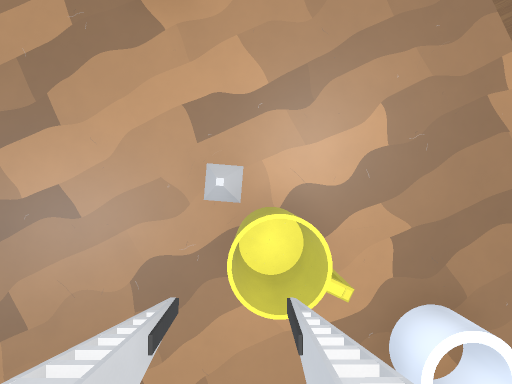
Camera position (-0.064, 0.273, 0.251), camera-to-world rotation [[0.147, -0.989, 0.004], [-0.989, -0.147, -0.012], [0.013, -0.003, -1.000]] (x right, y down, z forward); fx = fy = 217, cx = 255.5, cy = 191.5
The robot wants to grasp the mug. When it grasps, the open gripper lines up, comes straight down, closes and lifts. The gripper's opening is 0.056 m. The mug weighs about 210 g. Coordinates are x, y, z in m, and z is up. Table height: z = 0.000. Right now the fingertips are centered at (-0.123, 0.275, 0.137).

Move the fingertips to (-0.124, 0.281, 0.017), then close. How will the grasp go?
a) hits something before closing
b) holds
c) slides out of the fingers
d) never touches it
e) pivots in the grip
b
